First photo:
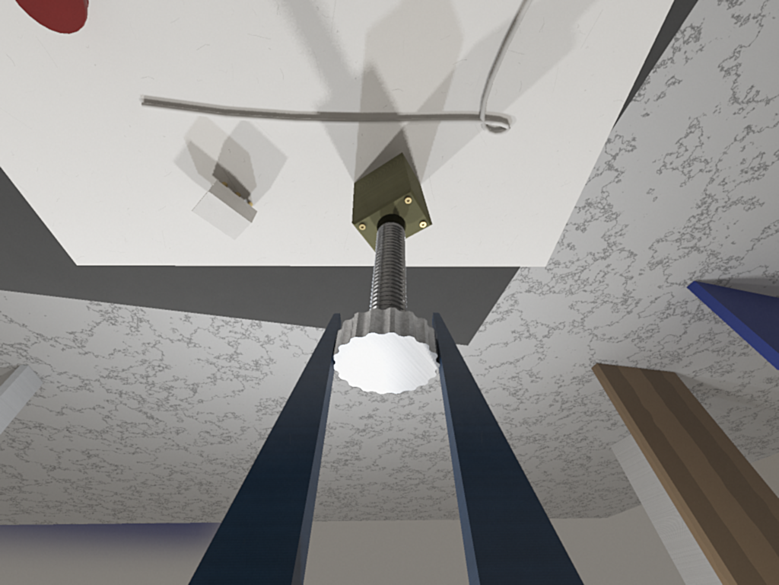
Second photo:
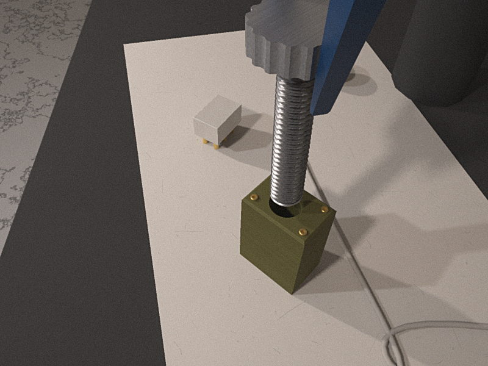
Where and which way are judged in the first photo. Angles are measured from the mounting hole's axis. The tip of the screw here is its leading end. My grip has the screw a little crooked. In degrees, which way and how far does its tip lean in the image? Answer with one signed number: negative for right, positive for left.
-5°
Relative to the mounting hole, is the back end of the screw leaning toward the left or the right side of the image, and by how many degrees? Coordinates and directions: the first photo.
Toward the left side, 5 degrees
